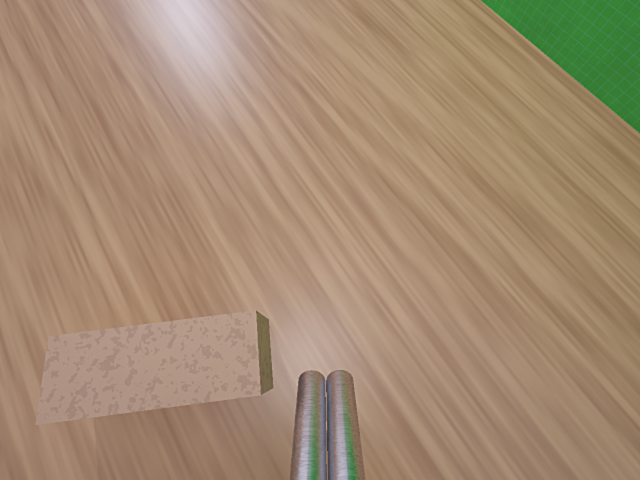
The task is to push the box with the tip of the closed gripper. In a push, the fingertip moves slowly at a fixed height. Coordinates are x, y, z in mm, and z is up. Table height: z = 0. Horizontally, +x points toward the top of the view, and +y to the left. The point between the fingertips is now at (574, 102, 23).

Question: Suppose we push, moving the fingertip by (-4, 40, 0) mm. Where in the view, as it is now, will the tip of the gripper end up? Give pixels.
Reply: (213, 395)

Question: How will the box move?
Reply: It slides, and turns clockwise by about 15° (seen from above).

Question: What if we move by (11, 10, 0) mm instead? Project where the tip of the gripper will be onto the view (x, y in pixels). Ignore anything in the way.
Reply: (298, 350)

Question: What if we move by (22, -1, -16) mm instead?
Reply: (327, 323)
